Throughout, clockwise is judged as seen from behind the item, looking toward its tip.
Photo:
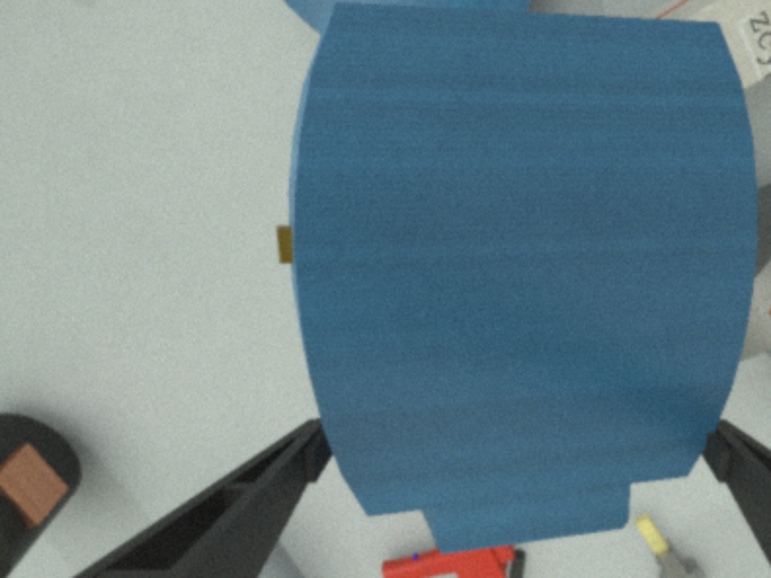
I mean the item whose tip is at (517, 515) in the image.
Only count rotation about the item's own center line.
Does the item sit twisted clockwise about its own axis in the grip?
No
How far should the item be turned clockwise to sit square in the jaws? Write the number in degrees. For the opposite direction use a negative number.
16.9
